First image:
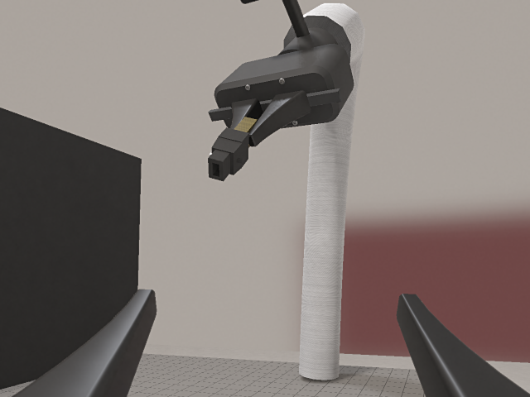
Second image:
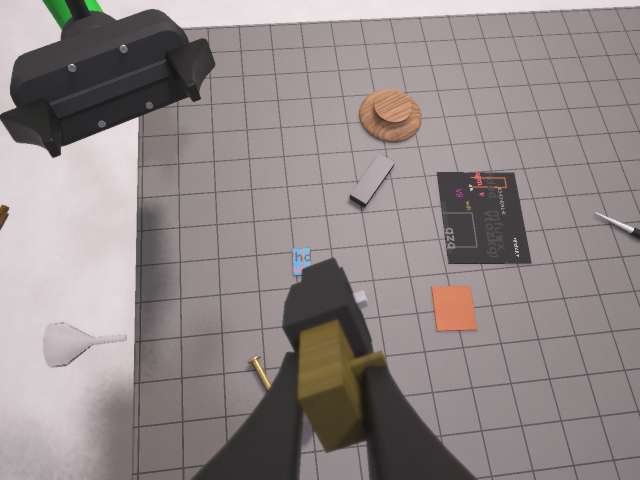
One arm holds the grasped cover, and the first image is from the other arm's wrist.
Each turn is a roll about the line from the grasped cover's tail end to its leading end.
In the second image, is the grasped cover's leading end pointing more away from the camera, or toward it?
away
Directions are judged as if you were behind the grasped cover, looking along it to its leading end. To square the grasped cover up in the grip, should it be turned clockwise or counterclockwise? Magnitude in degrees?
clockwise, 22°
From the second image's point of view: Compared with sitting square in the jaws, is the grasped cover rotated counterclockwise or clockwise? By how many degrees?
counterclockwise, 22°
